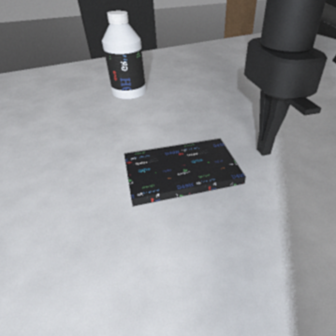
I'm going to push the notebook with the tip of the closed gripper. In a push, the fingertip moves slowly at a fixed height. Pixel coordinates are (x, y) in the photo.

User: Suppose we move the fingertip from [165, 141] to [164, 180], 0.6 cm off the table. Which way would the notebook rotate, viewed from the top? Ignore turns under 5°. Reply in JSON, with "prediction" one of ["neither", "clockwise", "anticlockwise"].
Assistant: {"prediction": "anticlockwise"}
